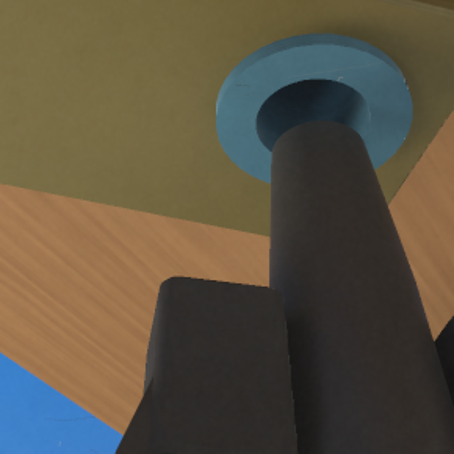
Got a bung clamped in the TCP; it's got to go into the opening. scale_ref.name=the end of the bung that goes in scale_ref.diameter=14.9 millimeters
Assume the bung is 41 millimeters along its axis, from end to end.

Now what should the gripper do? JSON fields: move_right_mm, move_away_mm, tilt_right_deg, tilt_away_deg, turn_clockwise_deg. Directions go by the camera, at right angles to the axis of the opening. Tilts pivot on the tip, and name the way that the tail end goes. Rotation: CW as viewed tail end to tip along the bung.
{"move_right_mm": 0.0, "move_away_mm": 0.0, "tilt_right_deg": 0, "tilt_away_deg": 0, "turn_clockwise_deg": 0}
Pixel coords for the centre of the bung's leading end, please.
(318, 154)
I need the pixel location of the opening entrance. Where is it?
(312, 123)
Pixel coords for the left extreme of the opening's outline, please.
(256, 131)
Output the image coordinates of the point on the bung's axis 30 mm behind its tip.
(357, 390)
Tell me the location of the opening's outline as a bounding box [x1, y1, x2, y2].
[255, 79, 370, 162]
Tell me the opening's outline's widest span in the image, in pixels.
115 px
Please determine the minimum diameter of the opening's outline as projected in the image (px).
83 px
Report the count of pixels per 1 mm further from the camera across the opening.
5.5
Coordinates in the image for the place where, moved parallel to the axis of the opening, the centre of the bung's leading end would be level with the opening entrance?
(312, 123)
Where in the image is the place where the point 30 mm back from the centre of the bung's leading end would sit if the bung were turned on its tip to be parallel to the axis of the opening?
(357, 390)
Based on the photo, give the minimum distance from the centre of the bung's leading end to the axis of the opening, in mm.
0.0 mm
